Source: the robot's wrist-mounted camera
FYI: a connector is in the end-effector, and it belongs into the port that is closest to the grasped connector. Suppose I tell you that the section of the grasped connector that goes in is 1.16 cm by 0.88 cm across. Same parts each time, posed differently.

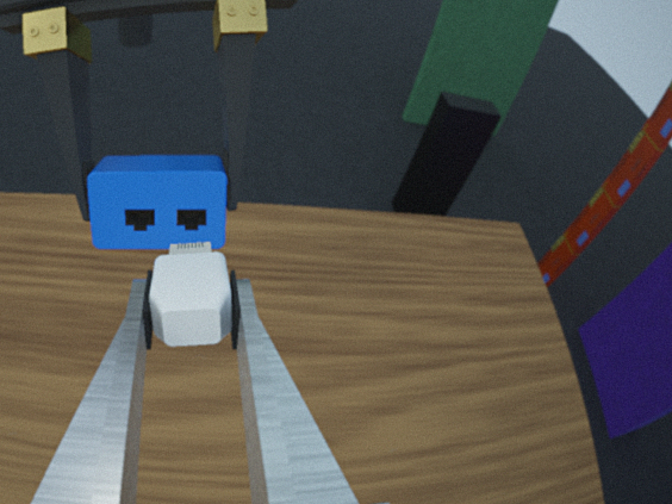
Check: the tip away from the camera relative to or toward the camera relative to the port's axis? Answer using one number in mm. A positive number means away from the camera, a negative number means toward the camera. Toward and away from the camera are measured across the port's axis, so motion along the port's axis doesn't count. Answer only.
-7
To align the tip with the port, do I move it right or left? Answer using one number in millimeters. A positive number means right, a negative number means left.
0
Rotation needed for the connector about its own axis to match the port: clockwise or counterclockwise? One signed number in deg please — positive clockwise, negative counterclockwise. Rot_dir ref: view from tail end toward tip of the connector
4

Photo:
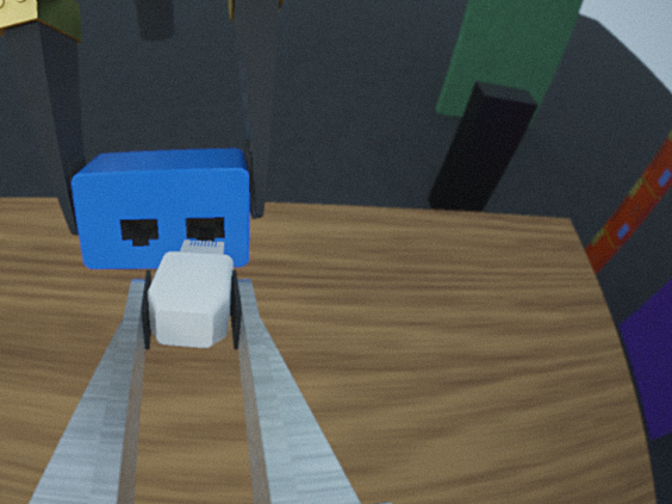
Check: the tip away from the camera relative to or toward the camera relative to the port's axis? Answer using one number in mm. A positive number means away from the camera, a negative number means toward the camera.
3
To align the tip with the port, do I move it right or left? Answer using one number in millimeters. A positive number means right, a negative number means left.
0
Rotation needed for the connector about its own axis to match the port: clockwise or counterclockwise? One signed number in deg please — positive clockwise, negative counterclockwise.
-3
